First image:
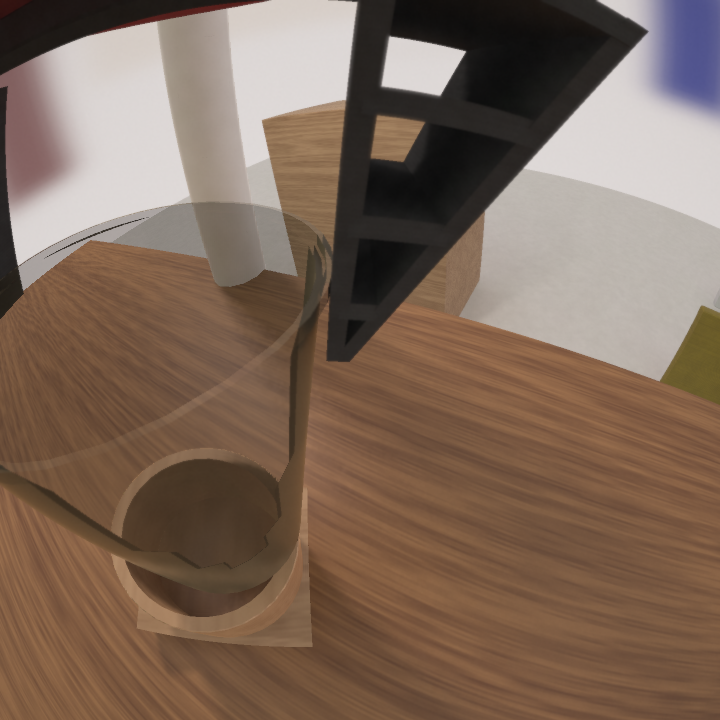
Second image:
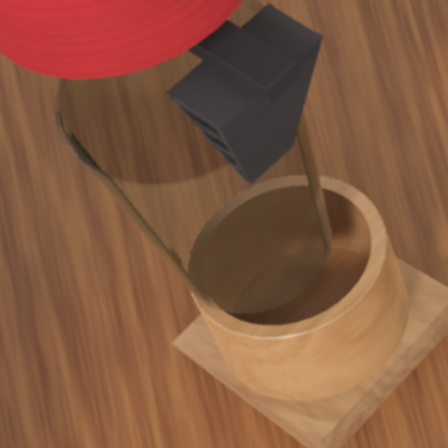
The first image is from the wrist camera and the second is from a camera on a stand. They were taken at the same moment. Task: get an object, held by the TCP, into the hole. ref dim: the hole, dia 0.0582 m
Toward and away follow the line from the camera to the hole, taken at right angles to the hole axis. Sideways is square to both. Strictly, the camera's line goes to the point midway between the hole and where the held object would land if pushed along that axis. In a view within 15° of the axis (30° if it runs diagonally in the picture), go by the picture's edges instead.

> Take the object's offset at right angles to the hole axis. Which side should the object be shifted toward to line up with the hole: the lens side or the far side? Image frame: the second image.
the lens side

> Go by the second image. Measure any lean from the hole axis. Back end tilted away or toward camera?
toward

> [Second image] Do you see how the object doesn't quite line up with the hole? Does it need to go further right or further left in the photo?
It needs to go further right.

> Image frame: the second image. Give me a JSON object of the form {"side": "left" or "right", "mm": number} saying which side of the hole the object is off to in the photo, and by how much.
{"side": "left", "mm": 8}

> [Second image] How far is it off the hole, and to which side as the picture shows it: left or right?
8 mm to the left
